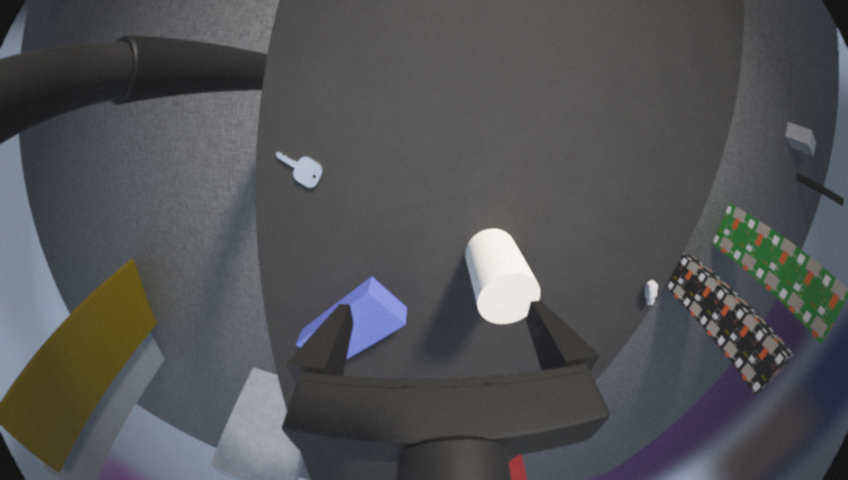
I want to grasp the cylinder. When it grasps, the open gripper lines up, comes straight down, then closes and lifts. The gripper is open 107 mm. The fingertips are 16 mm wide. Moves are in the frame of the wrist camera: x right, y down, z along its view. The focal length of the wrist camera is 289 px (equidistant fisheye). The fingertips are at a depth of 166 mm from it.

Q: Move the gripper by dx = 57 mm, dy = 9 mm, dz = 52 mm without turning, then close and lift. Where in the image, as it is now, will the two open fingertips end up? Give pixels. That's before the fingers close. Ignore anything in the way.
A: [442, 309] and [568, 302]

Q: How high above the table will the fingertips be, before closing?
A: 88 mm

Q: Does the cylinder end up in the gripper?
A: No

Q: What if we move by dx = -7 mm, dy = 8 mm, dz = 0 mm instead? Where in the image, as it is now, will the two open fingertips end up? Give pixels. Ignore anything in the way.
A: [341, 326] and [516, 324]

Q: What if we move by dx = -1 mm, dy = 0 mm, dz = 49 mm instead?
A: [366, 297] and [505, 295]

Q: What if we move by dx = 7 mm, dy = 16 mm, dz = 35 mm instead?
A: [373, 323] and [519, 320]

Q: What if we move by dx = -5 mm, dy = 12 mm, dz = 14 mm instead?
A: [350, 324] and [512, 322]
